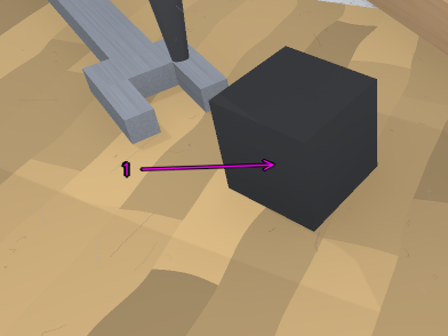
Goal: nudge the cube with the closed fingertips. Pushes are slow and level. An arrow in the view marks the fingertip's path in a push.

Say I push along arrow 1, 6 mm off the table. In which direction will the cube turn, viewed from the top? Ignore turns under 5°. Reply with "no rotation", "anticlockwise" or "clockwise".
anticlockwise
